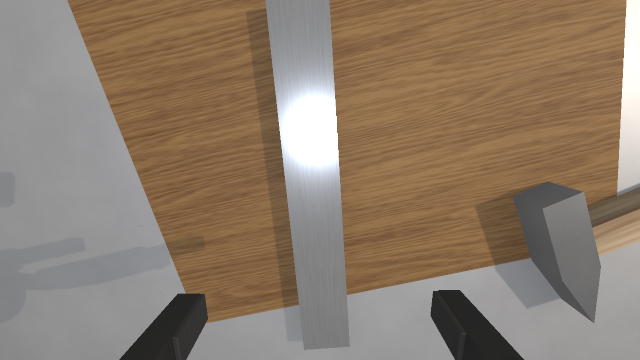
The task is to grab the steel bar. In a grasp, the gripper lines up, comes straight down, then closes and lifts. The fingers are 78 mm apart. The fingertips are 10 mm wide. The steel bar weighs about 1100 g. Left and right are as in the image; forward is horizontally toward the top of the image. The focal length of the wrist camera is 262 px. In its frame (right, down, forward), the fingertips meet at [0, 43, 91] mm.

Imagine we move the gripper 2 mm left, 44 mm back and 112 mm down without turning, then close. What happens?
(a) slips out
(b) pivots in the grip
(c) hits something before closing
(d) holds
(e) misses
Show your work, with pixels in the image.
Open fingertips: [266, 253] and [363, 252]
Their height above the table: 7 mm
Way in: clear.
The fingers overlap it by 7 mm from their tips.
Width at the pads: 39 mm
Once gripped, the pads press on it head-on.
Weight: about 1100 g
Center of mass: [314, 198], 47 mm horizontally from the middle of where it's gripped
That's more twist than the pads can resist.
Answer: b
